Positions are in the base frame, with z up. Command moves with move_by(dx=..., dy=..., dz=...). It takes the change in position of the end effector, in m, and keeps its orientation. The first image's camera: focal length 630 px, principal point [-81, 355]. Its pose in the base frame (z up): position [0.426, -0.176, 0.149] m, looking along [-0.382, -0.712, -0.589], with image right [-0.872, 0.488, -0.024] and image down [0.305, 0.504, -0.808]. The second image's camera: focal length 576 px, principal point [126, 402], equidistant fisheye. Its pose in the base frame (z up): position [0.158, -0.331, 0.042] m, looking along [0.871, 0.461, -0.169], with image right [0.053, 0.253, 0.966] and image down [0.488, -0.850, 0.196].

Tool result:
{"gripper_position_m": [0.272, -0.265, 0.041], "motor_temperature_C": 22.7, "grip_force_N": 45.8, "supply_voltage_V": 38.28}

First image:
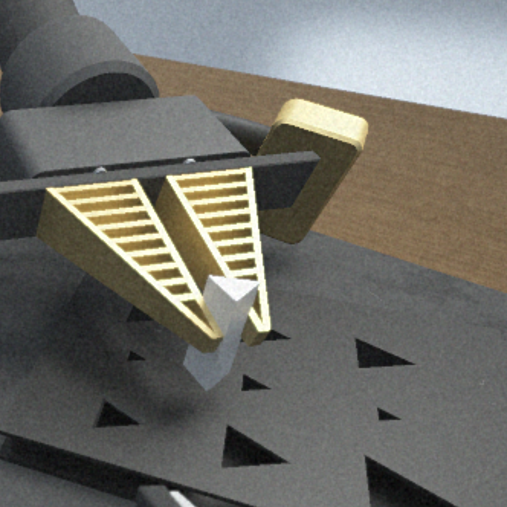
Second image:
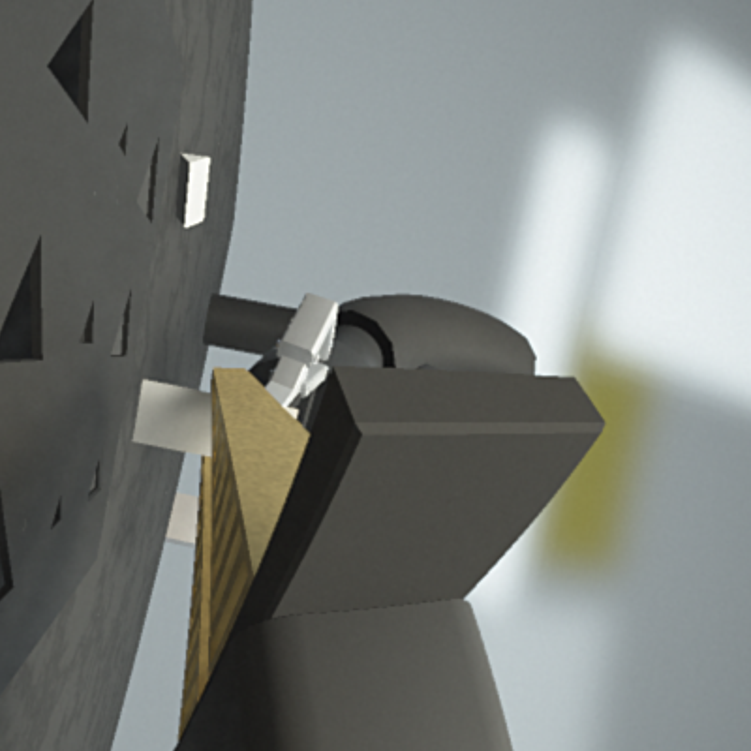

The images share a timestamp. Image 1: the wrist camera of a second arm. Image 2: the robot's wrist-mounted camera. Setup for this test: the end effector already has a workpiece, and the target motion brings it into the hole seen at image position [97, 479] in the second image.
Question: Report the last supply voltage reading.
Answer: 38.28 V
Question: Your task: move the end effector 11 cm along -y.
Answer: move_by(dx=0.000, dy=-0.110, dz=0.000)
